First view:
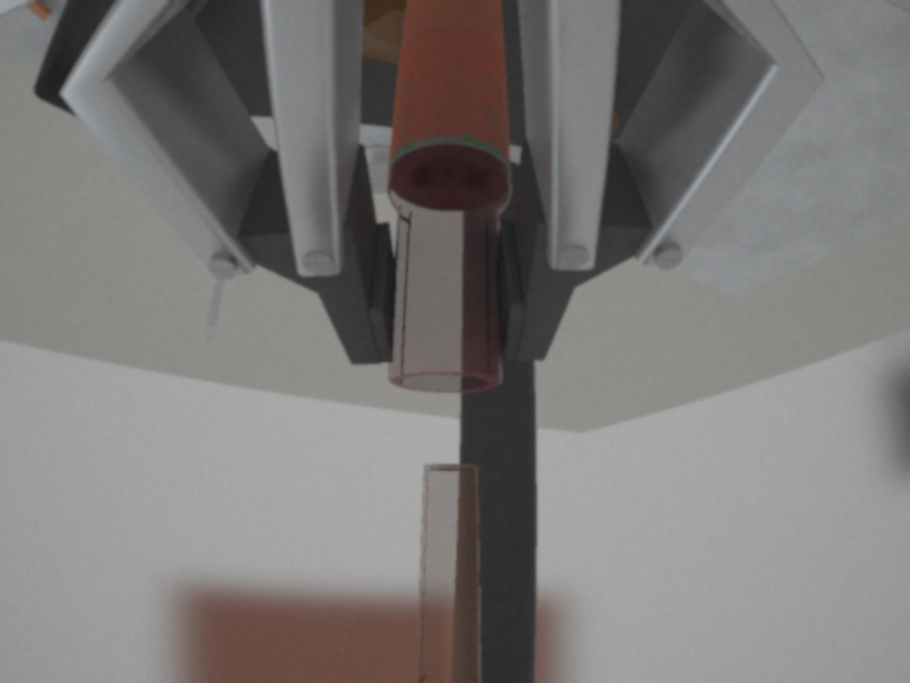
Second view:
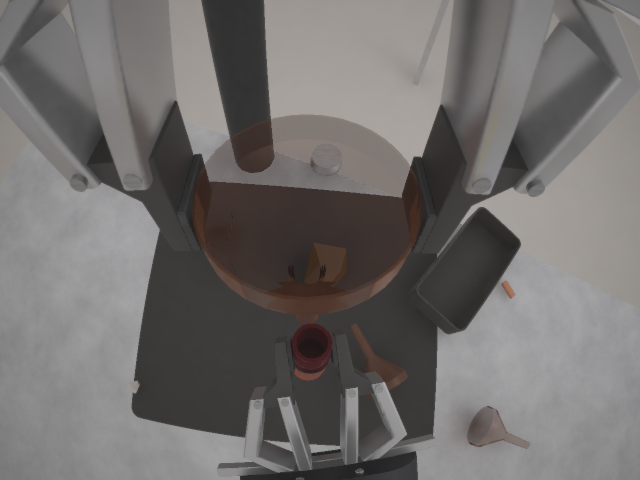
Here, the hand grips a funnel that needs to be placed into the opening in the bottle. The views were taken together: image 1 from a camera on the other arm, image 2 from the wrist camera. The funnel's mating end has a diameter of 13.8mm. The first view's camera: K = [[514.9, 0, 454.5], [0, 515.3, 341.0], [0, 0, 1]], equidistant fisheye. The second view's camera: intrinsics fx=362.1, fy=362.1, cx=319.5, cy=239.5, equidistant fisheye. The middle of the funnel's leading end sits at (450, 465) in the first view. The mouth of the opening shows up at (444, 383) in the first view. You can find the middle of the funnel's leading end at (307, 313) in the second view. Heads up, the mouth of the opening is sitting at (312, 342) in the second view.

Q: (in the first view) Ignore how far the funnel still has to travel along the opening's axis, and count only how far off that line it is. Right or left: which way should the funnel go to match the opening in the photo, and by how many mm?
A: Left, 1.4 mm

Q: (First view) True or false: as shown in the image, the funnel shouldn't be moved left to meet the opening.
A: False

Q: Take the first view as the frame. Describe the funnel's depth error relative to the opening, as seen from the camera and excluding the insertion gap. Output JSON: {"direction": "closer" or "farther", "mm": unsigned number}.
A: {"direction": "farther", "mm": 12.3}

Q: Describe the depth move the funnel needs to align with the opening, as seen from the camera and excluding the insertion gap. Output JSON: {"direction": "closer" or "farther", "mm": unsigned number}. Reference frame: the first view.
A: {"direction": "closer", "mm": 12.3}

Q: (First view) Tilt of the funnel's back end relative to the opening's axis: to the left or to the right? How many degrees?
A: 0°

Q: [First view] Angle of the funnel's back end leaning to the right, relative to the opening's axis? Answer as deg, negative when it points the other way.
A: 0

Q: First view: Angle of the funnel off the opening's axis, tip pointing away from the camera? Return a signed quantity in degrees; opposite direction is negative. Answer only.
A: -5
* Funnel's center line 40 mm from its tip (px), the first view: (449, 645)
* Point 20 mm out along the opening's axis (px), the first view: (442, 490)
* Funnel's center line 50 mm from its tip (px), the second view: (307, 268)
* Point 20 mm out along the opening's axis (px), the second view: (313, 335)
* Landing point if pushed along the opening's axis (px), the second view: (306, 320)
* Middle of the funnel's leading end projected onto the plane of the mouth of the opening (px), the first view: (451, 394)

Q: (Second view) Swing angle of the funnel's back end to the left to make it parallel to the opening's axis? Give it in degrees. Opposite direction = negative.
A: -1

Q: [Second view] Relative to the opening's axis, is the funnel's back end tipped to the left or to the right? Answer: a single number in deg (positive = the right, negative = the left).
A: -1
